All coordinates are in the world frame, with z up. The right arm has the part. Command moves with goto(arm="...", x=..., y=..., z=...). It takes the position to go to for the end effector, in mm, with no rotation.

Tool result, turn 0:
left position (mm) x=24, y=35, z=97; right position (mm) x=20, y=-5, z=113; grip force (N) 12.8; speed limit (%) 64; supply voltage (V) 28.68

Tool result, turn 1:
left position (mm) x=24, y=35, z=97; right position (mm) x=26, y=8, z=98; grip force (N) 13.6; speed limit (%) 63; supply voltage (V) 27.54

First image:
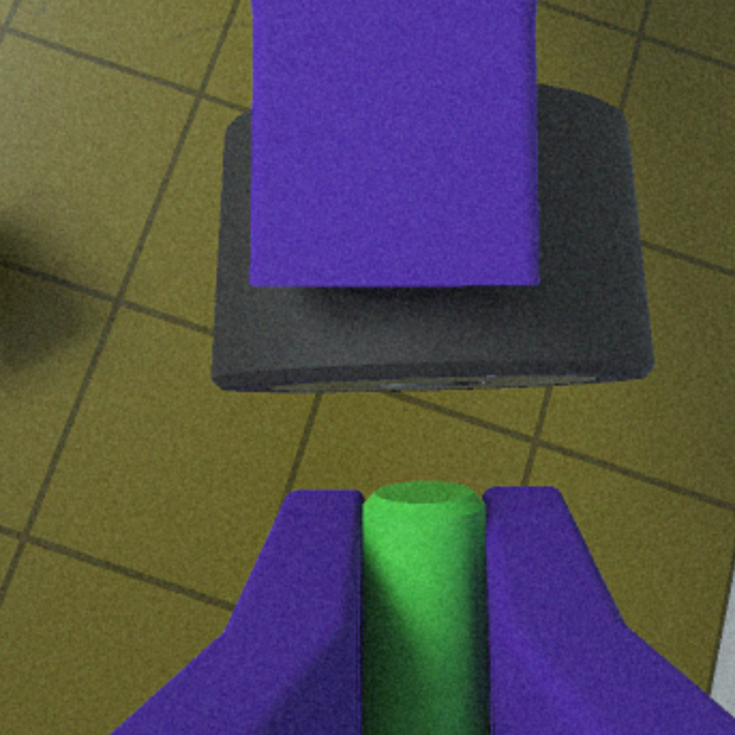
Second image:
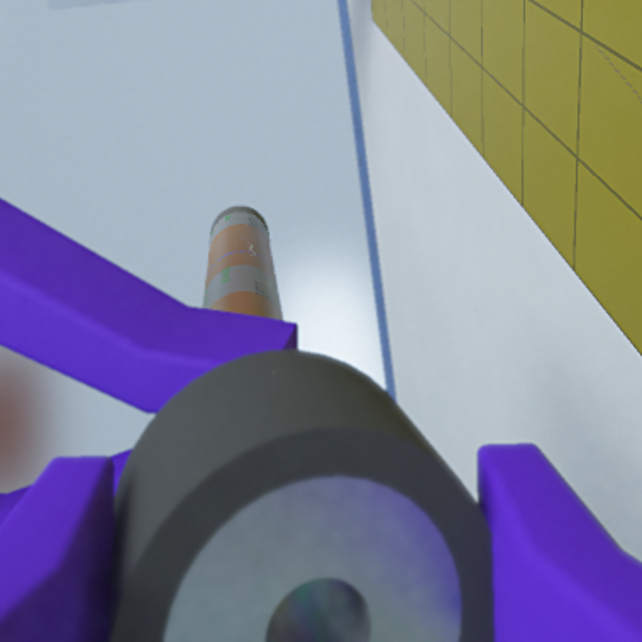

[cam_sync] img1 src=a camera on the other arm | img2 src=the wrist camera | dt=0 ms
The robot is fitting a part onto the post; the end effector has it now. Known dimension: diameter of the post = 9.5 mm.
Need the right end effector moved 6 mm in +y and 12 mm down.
goto(arm="right", x=26, y=14, z=86)
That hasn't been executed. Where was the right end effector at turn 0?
x=20, y=-5, z=113
